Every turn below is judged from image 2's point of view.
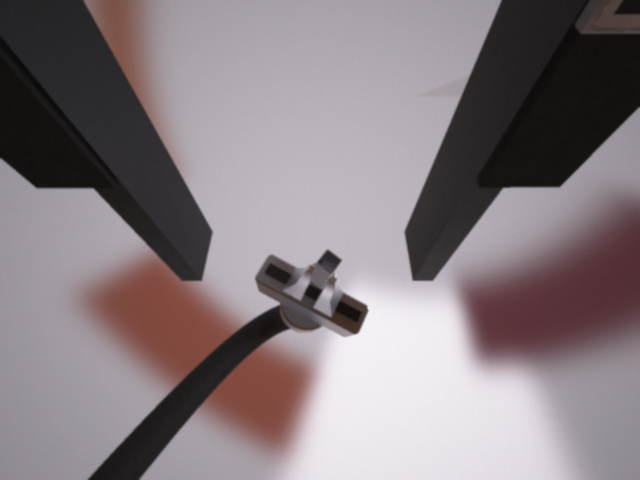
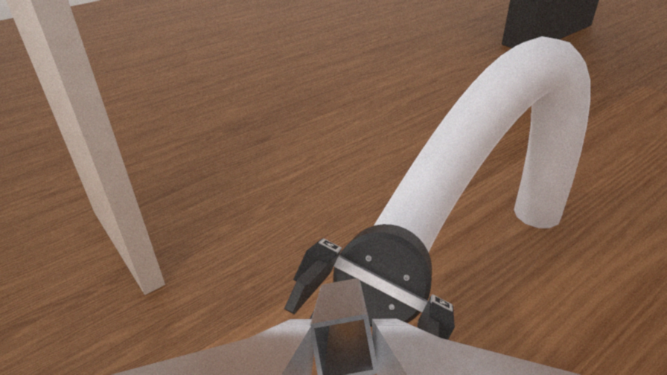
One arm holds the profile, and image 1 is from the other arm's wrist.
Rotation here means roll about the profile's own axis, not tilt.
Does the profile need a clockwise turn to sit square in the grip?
yes

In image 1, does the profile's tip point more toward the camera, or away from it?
toward

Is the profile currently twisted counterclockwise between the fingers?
yes
